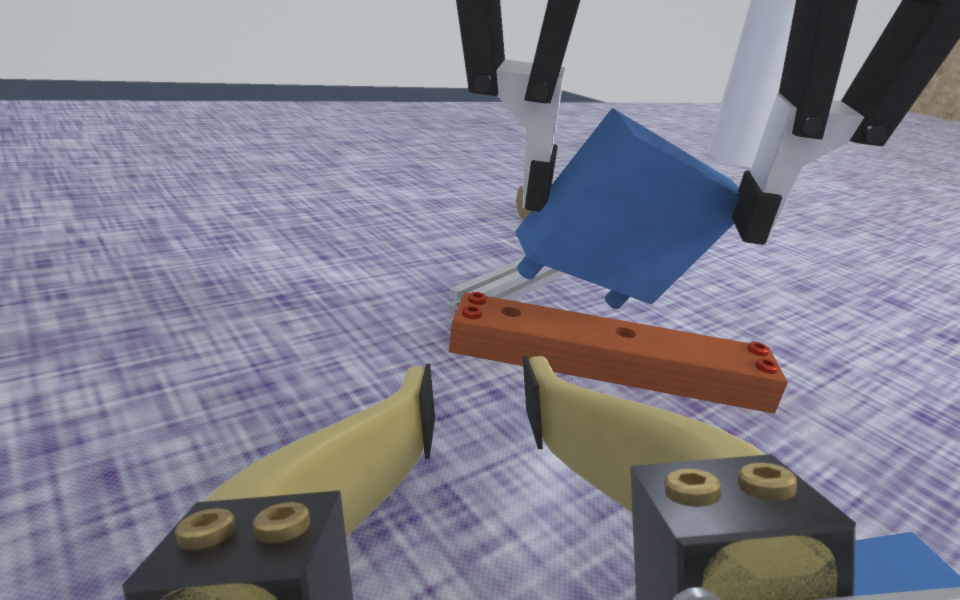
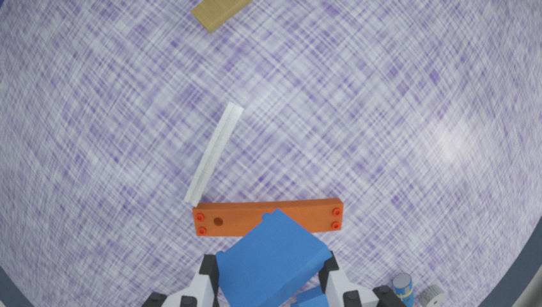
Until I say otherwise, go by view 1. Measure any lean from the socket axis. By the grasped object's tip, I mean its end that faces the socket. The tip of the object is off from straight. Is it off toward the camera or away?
away

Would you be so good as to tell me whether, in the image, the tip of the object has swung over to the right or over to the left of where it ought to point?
It has swung 28° over to the left.

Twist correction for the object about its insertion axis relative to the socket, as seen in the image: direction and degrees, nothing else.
clockwise 30°

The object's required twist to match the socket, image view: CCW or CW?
CW

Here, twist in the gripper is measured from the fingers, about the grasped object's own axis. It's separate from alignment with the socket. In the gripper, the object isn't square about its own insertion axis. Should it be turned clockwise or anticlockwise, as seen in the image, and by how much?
clockwise, 29°

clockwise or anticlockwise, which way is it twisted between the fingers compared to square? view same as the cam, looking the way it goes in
anticlockwise

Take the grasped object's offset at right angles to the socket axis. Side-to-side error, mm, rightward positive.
-2 mm

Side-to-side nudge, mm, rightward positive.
2 mm

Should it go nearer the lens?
No

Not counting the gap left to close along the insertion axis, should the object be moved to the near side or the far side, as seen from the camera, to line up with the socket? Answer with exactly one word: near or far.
far

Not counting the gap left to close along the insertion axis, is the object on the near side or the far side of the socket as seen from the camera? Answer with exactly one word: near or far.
near
